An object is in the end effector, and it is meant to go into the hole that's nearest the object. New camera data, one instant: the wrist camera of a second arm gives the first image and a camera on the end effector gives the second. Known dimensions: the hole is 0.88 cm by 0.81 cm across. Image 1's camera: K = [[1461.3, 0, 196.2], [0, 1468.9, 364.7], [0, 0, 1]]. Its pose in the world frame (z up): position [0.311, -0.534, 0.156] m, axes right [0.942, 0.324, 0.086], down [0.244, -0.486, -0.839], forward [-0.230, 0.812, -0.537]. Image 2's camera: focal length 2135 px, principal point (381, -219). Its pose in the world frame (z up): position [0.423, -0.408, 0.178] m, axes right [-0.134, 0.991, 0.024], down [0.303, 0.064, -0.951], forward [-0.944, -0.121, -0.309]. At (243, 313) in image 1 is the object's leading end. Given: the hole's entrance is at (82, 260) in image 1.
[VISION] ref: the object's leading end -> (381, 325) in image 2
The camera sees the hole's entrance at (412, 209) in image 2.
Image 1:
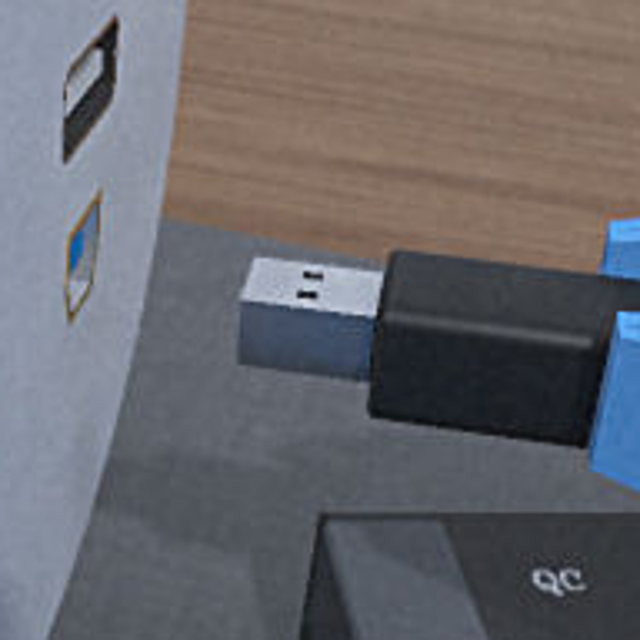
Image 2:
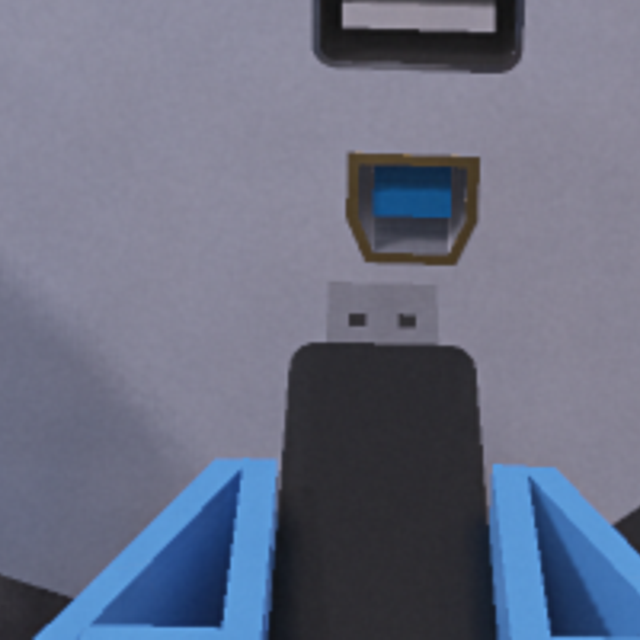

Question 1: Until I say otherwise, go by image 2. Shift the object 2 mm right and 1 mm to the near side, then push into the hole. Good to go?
No. Tilt the object's back end 3° to the far side, pivoting on its leading end. Then make that move, and push it straight in.
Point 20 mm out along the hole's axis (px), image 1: (297, 300)
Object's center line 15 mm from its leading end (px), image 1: (412, 336)
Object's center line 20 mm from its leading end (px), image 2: (381, 480)
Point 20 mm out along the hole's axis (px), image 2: (408, 347)
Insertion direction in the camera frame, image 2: [0.03, -0.31, 0.95]
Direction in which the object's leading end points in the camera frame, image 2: [0.00, -0.26, 0.96]
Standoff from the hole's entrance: 16 mm
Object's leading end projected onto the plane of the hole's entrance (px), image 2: (386, 220)
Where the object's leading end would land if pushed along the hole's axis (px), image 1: (75, 281)
